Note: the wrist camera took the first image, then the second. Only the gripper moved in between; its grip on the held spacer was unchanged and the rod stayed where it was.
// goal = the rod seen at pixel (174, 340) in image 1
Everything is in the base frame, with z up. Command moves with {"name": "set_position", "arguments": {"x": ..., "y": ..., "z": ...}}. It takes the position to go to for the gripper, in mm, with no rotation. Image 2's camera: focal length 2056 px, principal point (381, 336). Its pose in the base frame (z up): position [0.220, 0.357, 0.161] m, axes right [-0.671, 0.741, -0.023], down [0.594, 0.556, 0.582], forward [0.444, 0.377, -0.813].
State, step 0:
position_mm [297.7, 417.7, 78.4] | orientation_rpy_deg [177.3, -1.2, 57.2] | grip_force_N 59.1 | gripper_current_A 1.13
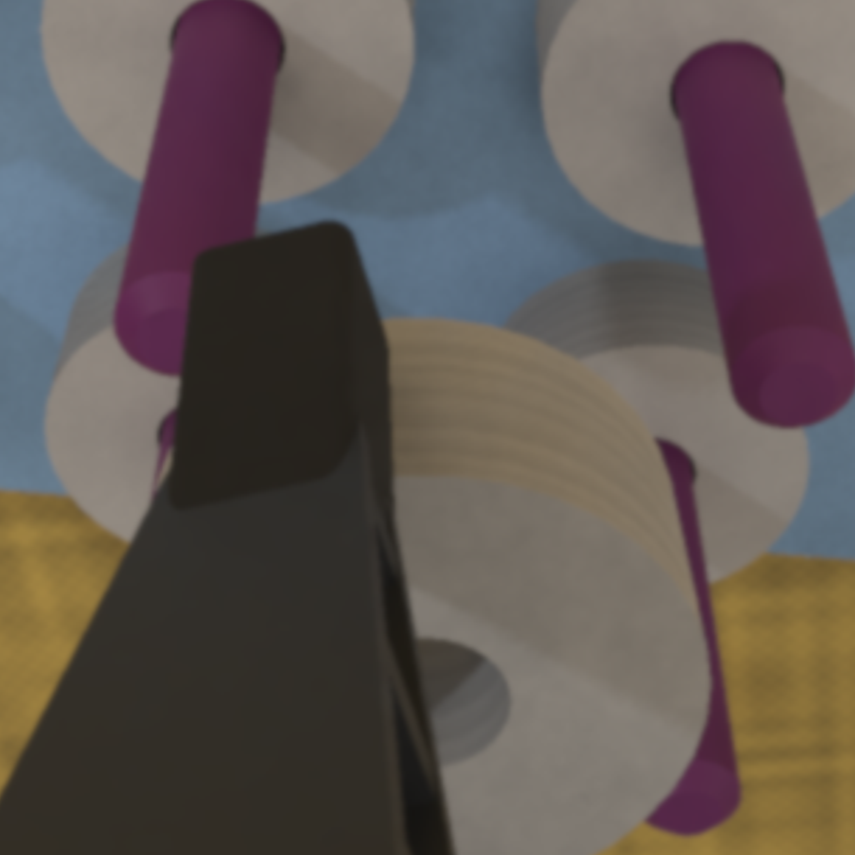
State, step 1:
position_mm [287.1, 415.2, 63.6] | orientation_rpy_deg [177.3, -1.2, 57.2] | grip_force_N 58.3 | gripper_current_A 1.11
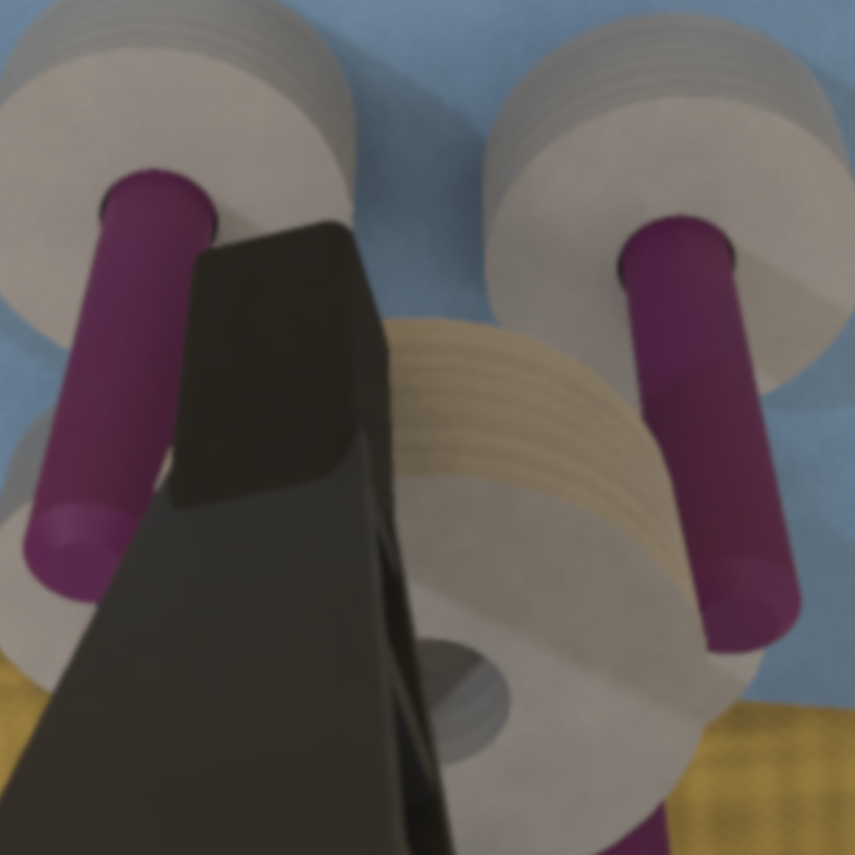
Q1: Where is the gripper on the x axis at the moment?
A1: 287.1
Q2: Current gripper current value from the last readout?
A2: 1.11 A
